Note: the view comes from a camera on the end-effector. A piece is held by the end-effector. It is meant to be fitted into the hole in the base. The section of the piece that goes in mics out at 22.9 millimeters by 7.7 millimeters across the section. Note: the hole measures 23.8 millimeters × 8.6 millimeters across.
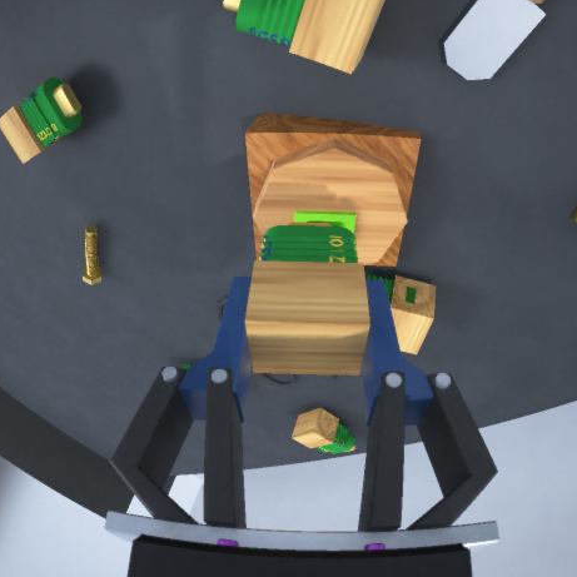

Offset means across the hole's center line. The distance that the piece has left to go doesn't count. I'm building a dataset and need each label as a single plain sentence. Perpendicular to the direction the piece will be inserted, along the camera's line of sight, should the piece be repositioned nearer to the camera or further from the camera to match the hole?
It should be repositioned further from the camera.
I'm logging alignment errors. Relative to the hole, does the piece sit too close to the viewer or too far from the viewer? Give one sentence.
It sits too close to the viewer.
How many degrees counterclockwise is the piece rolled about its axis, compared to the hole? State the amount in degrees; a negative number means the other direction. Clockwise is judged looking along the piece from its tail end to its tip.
0.0
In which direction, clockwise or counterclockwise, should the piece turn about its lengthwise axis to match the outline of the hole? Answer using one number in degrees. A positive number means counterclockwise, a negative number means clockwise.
0.0
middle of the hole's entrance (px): (324, 227)
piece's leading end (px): (309, 228)
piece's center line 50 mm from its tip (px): (307, 312)
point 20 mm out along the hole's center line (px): (325, 251)
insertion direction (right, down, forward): [0.04, -0.75, 0.66]
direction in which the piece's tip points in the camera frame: [0.04, -0.75, 0.66]
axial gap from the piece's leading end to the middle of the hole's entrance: 29.8 mm
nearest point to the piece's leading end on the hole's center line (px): (325, 264)
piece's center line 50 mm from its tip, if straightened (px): (307, 312)
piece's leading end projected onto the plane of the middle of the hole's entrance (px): (310, 193)
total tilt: 0.1°
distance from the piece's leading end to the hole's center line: 23.0 mm
